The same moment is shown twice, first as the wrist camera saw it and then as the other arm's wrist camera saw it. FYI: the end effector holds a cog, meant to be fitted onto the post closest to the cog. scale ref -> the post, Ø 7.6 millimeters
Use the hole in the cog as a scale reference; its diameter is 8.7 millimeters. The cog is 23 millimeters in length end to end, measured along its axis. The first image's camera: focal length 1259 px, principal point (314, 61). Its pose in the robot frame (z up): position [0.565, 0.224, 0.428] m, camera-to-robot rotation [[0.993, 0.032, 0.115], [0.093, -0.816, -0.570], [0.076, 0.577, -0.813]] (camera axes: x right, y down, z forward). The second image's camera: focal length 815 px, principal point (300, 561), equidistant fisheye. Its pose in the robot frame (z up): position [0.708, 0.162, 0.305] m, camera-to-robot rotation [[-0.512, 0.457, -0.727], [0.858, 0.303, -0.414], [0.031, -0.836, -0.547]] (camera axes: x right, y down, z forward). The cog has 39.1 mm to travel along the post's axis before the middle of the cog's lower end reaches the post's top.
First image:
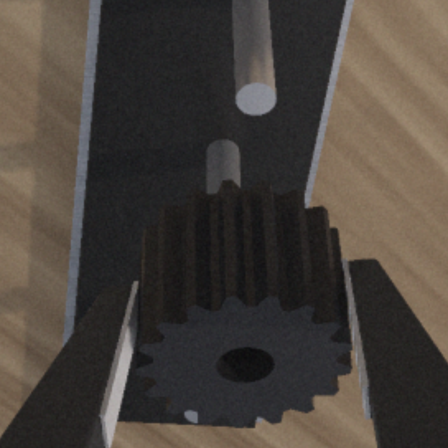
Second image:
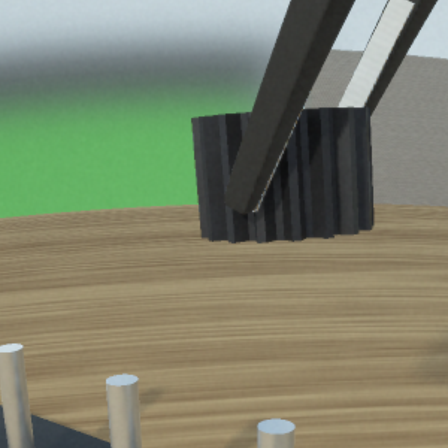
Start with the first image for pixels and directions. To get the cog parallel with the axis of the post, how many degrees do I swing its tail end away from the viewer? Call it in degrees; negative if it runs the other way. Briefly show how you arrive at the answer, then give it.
Leading end at (240, 248)
20 mm back along its center line: (244, 350)
If it were straight, that would be at (244, 342)
The difference has a component of 8.6 px away from the viewer
At about 4.6 px/mm, that's 8.6 / 4.6 = 1.9 mm
Its tail end leans asin(1.9 / 20) = 5° that way, so its leading end points toward the viewer
Answer: -5

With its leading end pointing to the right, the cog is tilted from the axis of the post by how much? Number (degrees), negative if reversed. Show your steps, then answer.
Leading end at (240, 248)
20 mm back along its center line: (244, 350)
If it were straight, that would be at (244, 342)
The difference has a component of 0.1 px to the left
At about 6.7 px/mm, that's 0.1 / 6.7 = 0.0 mm
Its tail end leans asin(0.0 / 20) = 0° that way
Answer: 0

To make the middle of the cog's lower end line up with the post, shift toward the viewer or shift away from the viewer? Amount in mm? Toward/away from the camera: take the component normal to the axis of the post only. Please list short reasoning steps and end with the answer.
The first image: leading end at (240, 248), post at (256, 99)
The second image: leading end at (287, 229), post at (276, 426)
Let g be the gap along the axis, d the offset away from the first image's camera, and s the offset to the right in the first image
s ≈ -4.0 mm
In the first image it looks 23.9 mm out along the axis: 0.6 g + 0.8 d + 0.01 s = 23.9
In the second image it looks 37.3 mm out along the axis: 0.92 g + 0.18 d - 0.36 s = 37.3
Solving: g = 38.8 mm, d = 0.8 mm
Answer: 0.8 mm toward
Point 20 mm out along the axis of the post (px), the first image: (260, 168)
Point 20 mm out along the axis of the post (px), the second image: (278, 330)
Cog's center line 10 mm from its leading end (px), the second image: (284, 177)
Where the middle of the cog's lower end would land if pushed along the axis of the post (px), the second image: (282, 419)
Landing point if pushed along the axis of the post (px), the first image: (234, 102)

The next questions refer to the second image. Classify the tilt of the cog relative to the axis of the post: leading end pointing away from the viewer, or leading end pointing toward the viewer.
Toward
